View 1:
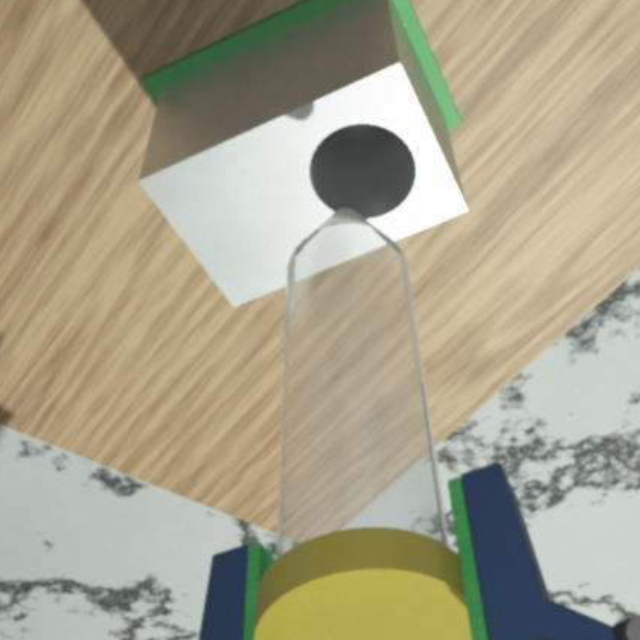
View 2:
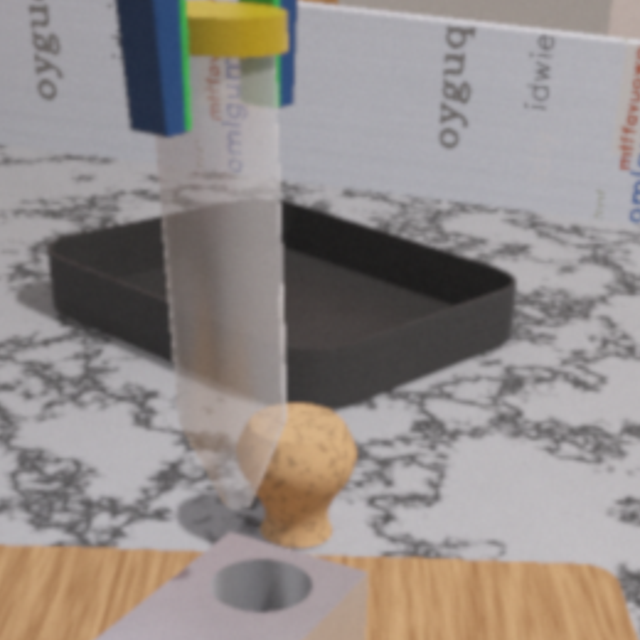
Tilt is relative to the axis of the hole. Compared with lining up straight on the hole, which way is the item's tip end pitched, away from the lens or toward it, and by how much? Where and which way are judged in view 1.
Away from the lens, 2°

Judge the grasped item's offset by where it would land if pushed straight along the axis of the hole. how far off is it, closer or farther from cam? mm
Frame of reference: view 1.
closer, 2.6 mm

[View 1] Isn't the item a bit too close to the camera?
Yes

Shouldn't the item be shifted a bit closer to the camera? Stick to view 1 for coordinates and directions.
No

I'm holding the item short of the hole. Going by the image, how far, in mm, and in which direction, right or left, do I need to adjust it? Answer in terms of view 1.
5.4 mm, right

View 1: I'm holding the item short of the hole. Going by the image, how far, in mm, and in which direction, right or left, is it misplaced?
5.4 mm, left

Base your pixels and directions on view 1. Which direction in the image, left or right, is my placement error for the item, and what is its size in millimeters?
Left, 5.4 mm
